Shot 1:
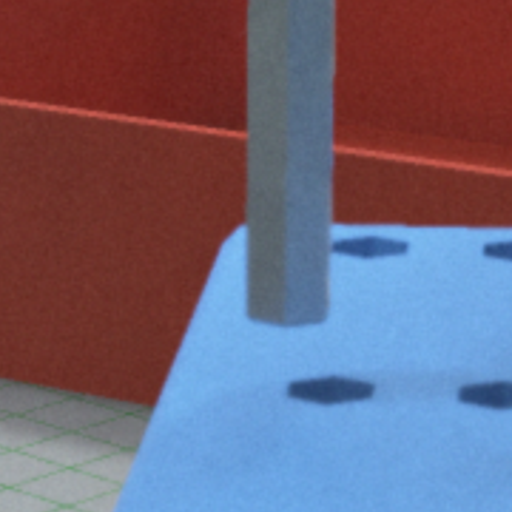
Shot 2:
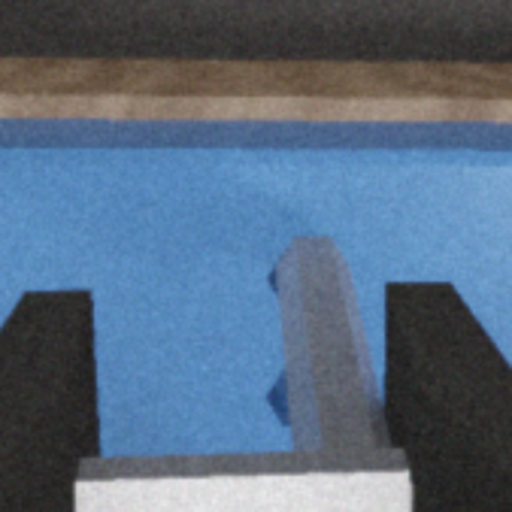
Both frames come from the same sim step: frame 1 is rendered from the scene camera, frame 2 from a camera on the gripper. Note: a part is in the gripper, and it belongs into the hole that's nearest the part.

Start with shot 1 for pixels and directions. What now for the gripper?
Shift the part 4.0 mm to the right and 0.9 mm toward the viewer. Then slide it straight in.
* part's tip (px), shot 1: (288, 316)
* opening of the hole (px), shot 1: (330, 390)
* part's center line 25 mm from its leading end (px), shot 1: (291, 49)
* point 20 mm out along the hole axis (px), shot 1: (332, 179)
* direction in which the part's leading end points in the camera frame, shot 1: [0.00, 0.93, 0.36]
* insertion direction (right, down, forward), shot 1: [0.01, 0.93, 0.36]
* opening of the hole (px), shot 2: (304, 279)
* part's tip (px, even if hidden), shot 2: (312, 264)
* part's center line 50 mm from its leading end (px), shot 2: (341, 444)
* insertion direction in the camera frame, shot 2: [-0.07, -0.29, 0.95]
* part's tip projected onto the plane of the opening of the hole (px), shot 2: (309, 247)
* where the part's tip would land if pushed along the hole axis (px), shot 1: (287, 387)
